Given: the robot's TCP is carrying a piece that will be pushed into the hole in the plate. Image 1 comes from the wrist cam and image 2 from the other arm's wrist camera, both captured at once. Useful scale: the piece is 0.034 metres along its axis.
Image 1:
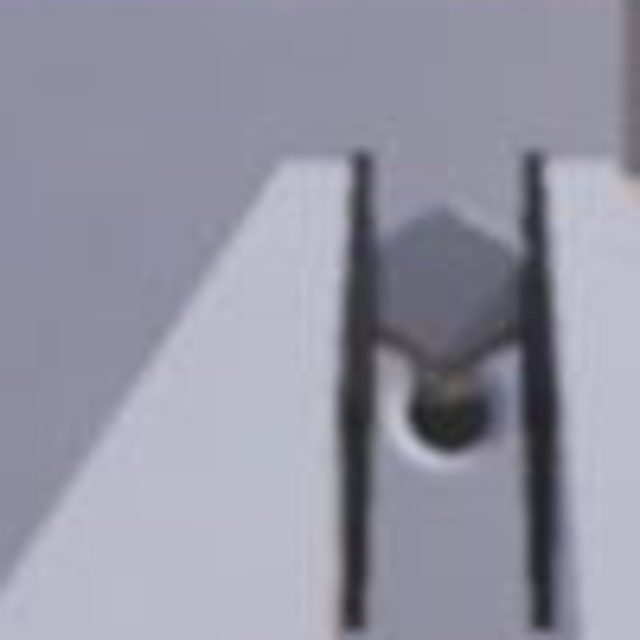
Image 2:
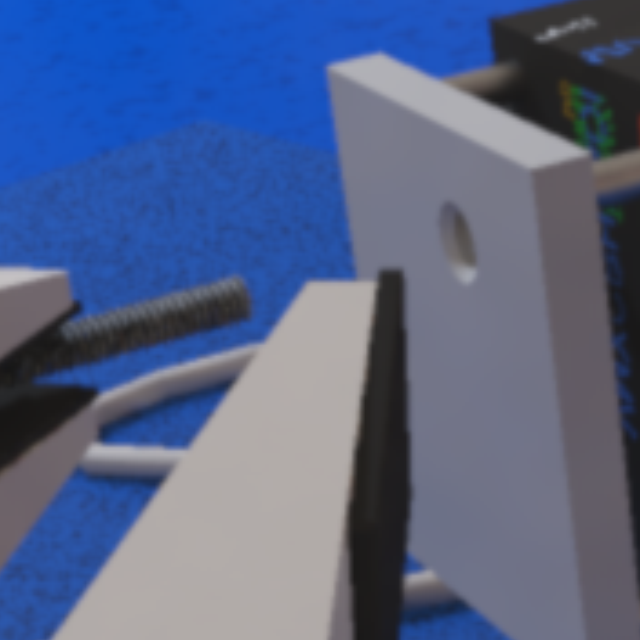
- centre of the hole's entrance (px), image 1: (448, 410)
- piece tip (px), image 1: (448, 362)
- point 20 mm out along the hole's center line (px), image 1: (448, 380)
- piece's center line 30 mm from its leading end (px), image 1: (448, 297)
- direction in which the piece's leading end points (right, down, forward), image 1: [0.00, 0.13, 0.99]
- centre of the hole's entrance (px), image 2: (457, 242)
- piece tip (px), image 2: (243, 298)
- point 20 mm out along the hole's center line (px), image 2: (282, 290)
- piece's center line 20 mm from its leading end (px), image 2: (56, 349)
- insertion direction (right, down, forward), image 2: [0.88, -0.27, 0.39]
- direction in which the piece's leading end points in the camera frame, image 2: [0.88, -0.27, 0.39]
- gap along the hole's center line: 24.0 mm
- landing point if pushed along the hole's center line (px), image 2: (454, 240)
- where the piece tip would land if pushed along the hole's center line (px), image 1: (447, 400)
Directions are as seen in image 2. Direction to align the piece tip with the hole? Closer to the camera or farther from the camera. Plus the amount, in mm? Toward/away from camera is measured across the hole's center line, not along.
closer, 0.7 mm
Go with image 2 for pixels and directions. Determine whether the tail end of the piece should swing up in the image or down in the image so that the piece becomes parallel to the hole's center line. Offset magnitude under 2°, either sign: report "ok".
ok
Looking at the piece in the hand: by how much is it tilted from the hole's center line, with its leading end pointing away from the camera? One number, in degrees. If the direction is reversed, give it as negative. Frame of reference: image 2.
0
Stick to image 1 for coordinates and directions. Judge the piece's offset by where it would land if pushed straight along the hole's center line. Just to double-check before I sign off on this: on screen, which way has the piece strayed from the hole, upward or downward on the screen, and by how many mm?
Upward, 0.7 mm
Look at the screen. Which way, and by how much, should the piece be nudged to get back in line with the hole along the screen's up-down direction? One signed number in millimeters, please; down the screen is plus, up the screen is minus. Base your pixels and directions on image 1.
+0.7 mm
